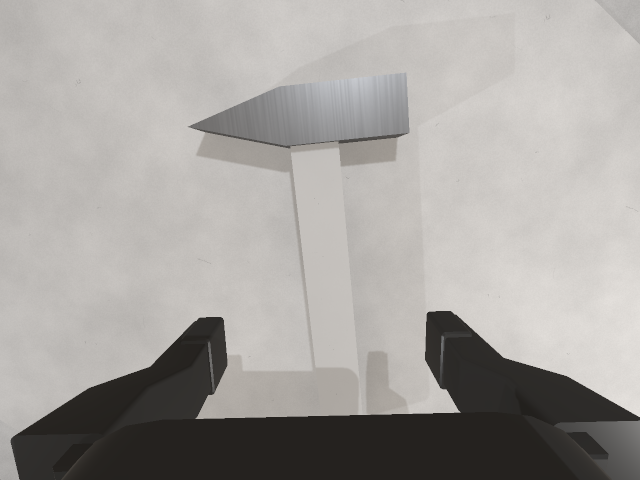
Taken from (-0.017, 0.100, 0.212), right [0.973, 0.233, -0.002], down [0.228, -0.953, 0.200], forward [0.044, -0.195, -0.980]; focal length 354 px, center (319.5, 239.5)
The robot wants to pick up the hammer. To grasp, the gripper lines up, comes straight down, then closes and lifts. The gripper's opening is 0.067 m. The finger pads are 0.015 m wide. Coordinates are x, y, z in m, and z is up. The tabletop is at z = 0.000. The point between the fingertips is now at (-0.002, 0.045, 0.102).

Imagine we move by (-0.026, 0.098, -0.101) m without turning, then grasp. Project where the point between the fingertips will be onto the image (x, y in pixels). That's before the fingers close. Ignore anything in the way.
(319, 86)

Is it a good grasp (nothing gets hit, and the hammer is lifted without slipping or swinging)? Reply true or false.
false
